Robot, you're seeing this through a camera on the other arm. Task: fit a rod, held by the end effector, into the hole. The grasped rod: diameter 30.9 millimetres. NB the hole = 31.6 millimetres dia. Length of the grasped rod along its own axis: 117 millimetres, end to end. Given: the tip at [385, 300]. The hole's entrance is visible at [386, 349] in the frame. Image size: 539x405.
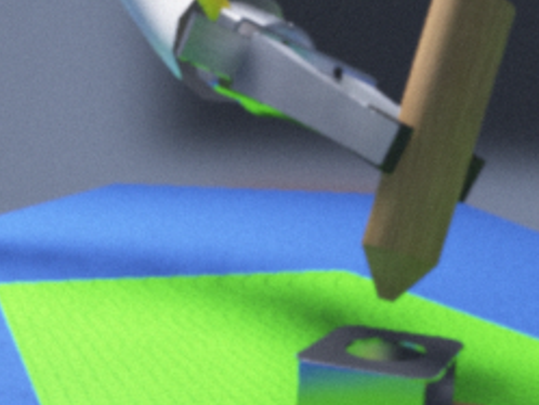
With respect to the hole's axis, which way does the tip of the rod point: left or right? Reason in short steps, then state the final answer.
Tip at [385, 300]
50 mm back along its center line: [422, 175]
If it were straight, that would be at [394, 169]
The difference has a component of 29.6 px right
At about 2.68 px/mm, that's 29.6 / 2.68 = 11.0 mm
Its upper end leans asin(11.0 / 50) = 13° that way, so its tip points left
=> left
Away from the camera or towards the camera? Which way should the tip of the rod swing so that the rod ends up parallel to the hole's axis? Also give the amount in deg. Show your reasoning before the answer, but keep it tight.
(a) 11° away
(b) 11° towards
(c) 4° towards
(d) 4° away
If it were straight, the rod would be seen about 78° from end-on
It's seen about 89° from end-on
Its upper end leans 89 - 78 = 11° away from the camera, so its tip points towards the camera
=> a
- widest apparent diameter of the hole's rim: 82 px
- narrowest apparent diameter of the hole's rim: 22 px
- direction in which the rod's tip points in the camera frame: [-0.28, 0.96, 0.04]
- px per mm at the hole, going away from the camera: 0.7
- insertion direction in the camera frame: [-0.04, 0.98, 0.20]
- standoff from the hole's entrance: 18.6 mm
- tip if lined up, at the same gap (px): [389, 302]
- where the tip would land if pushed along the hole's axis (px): [382, 347]
